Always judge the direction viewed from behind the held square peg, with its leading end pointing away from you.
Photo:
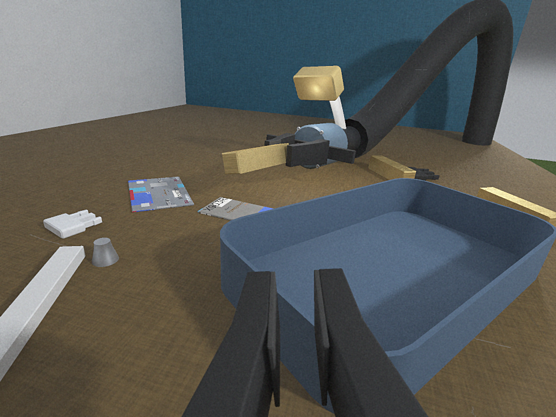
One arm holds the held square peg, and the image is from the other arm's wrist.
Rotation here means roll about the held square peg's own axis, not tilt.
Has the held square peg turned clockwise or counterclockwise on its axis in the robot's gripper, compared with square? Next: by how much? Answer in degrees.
15 degrees clockwise

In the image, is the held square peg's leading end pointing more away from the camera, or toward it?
toward

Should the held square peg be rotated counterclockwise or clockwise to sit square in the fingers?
counterclockwise
